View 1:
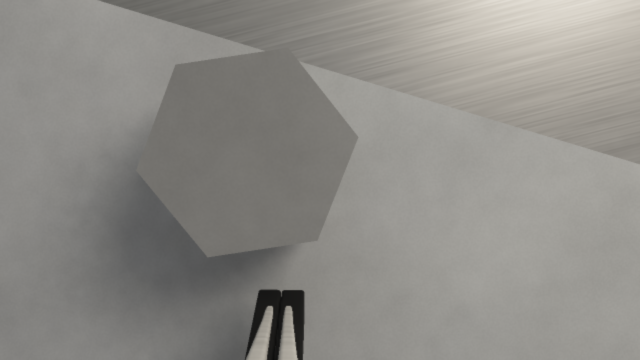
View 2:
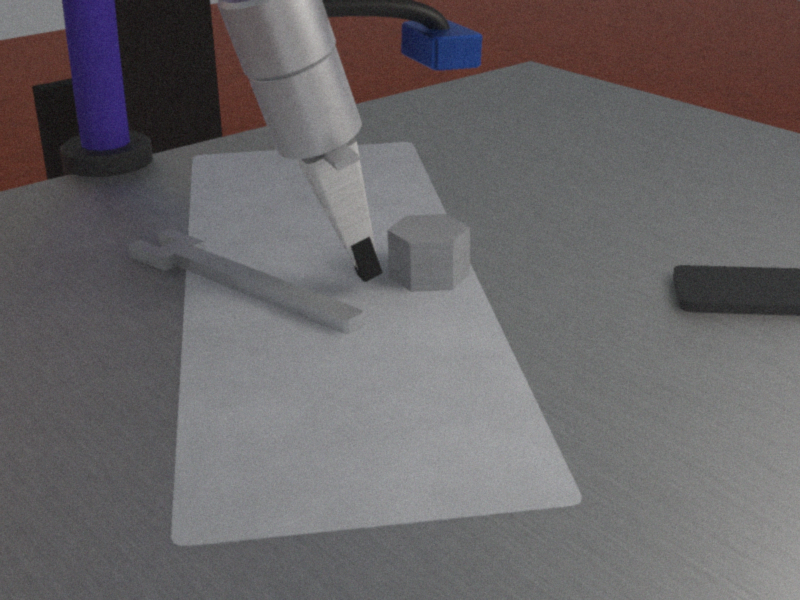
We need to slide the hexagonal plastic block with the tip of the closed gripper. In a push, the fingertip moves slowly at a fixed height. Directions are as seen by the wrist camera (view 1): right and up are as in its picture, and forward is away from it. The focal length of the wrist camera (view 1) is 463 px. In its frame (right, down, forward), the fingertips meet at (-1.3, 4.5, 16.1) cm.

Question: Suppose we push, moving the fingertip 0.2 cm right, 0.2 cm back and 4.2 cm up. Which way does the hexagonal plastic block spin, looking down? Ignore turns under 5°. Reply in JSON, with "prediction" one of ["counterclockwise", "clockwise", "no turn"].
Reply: {"prediction": "counterclockwise"}

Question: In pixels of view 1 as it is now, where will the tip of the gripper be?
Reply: (286, 188)

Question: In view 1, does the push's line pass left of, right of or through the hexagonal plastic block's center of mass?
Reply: Right of it

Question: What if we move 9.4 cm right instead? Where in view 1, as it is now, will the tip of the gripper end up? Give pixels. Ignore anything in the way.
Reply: (553, 309)

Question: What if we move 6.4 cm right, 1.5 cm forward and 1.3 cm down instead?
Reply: (454, 332)

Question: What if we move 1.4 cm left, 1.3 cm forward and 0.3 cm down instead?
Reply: (248, 308)
